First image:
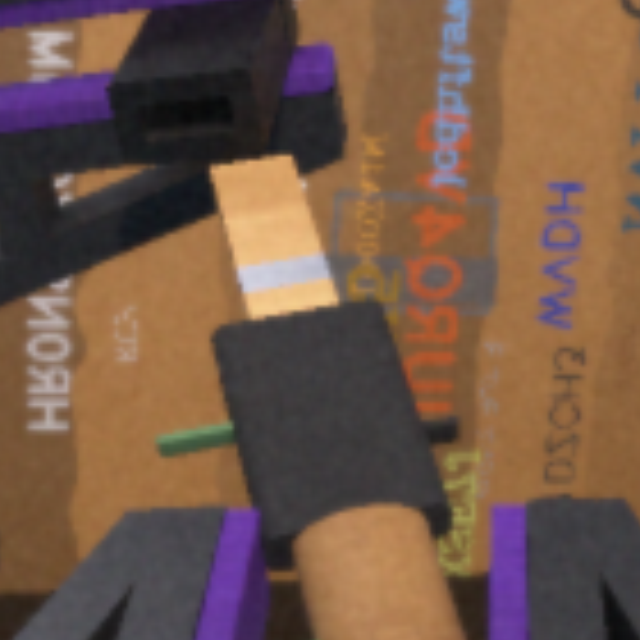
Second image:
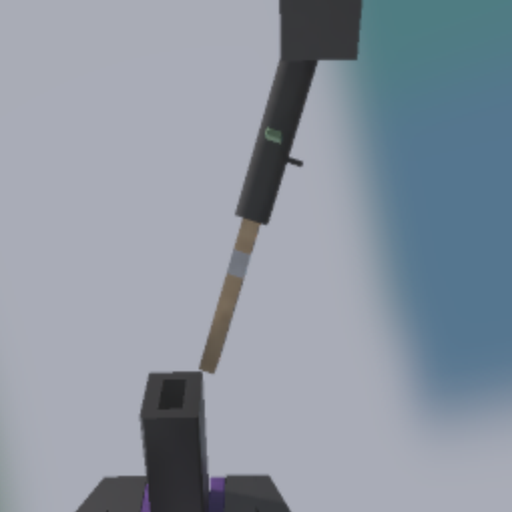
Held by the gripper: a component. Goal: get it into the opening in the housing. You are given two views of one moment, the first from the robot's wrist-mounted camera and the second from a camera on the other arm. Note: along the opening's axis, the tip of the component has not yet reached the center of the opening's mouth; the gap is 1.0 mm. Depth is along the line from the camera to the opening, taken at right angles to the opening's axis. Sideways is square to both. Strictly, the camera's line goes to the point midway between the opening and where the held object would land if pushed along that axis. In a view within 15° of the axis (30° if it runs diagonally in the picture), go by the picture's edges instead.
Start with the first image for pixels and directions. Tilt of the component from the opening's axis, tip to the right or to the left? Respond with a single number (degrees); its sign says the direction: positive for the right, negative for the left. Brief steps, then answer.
Tip at [251, 170]
30 mm back along its center line: [357, 528]
If it were straight, that would be at [175, 412]
The difference has a component of 217.8 px to the right
At about 20.04 px/mm, that's 217.8 / 20.04 = 10.9 mm
Its tail end leans asin(10.9 / 30) = 21° that way, so its tip points to the left
=> -21
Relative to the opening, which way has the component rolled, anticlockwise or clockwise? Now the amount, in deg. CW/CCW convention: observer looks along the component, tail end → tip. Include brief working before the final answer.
Across its tip, its midline runs from [211, 177] to [291, 163]
Matched to the opening, that would run from [211, 180] to [291, 160]
So it's rolled about 5° clockwise
=> 5° clockwise
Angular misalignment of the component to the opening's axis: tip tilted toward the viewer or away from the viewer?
Toward
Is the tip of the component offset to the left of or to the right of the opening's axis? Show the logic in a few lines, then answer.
Tip at [251, 170], opening at [186, 119]
Gap along the axis ≈ 1.0 mm
Pushed straight in, it lands at [253, 164]
Its miss has a component of 78.7 px to the right
Scale that way ≈ 16.29 px/mm
Offset = 78.7 / 16.29 = 4.8 mm
=> Right
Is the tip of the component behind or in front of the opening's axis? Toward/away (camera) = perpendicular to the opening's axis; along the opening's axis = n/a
Behind
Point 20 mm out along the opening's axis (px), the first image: [127, 257]
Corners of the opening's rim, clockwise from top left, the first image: [136, 106], [228, 95], [236, 131], [144, 141]
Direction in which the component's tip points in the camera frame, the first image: [-0.27, -0.74, 0.62]
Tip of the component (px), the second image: [208, 366]
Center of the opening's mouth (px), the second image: [172, 393]
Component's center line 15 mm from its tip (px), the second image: [253, 216]
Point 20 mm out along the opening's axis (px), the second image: [155, 180]
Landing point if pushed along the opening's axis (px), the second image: [209, 375]
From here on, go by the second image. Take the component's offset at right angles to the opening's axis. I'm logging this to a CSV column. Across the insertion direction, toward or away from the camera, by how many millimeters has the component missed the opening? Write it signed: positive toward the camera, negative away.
-3.3
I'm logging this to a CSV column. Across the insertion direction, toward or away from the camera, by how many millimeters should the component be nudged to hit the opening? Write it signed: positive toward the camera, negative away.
3.3
